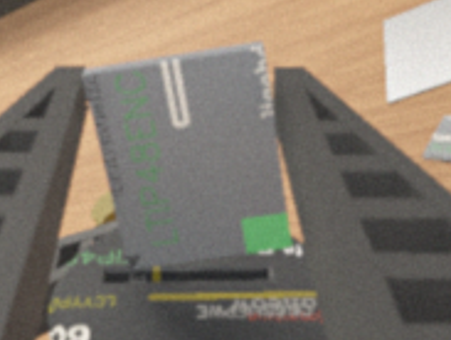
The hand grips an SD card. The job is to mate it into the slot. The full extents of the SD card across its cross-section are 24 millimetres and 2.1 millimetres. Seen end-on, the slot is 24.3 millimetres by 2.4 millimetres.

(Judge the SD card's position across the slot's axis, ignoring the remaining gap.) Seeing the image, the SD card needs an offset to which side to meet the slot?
The left
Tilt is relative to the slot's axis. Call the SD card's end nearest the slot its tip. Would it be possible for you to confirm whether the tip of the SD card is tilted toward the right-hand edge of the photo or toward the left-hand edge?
It is tilted toward the right-hand edge.
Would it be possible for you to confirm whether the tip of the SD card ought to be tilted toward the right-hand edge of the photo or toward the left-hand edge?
It ought to be tilted toward the left-hand edge.
